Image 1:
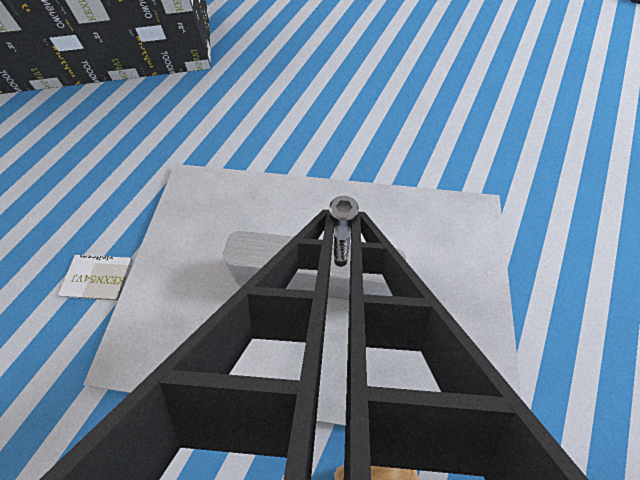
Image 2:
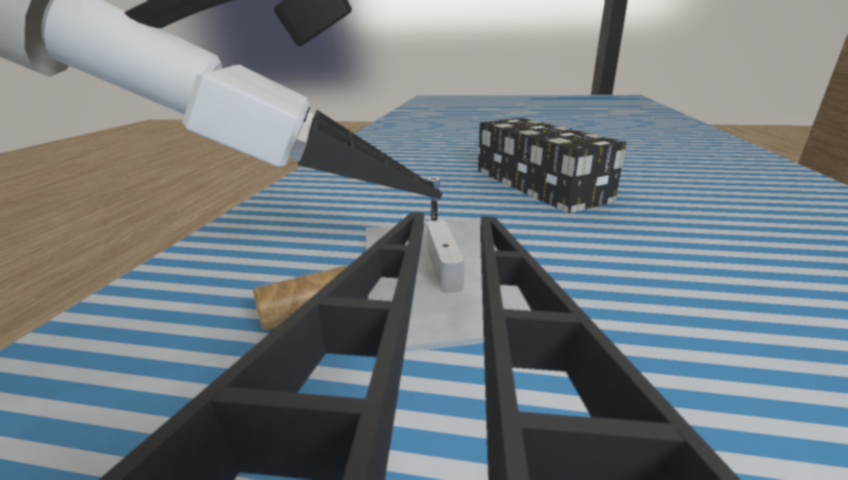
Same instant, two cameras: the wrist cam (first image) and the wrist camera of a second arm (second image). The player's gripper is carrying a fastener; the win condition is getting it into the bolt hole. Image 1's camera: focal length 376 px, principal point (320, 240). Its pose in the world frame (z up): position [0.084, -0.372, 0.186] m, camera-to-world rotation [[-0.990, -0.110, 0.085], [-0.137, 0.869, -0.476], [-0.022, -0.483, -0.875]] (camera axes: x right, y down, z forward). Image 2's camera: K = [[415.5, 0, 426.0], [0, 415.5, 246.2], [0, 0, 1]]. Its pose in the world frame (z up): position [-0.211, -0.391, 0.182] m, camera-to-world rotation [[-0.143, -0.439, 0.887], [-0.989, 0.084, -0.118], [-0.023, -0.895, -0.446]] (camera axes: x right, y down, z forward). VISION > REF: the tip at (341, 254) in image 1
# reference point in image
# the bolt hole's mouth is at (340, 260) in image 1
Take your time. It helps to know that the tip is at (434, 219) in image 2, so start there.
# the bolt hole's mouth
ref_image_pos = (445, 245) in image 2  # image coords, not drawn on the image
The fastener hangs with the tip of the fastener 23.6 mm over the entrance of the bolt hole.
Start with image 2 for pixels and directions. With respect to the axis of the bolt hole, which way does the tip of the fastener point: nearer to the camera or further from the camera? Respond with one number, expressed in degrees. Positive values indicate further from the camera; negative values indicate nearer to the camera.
0
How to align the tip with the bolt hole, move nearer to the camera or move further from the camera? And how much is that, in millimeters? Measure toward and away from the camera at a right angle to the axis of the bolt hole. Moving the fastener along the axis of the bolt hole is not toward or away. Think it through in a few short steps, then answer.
Image 2: tip at (434, 219), bolt hole at (445, 245)
Image 1: tip at (341, 254), bolt hole at (340, 260)
Let g be the gap along the axis, d the offset away from image 2's camera, and s the offset to the right in image 2
s ≈ -8.7 mm
In image 2 it looks 20.2 mm out along the axis: 0.9 g + 0.44 d + 0.01 s = 20.2
In image 1 it looks 0.0 mm across the axis (right is positive): -0.97 d + 0.22 s = 0.0
Solving: g = 23.5 mm, d = -2.0 mm
=> 2.0 mm further
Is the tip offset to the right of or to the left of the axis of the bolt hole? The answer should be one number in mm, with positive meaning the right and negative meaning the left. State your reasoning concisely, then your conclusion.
Tip at (434, 219), bolt hole at (445, 245)
Gap along the axis ≈ 23.6 mm
Pushed straight in, it lands at (434, 246)
Its miss has a component of 10.7 px to the left
Scale that way ≈ 1.23 px/mm
Offset = 10.7 / 1.23 = 8.7 mm
=> -8.7
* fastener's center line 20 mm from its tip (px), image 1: (342, 228)
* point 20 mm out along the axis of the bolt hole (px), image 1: (342, 239)
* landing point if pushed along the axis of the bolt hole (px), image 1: (339, 278)
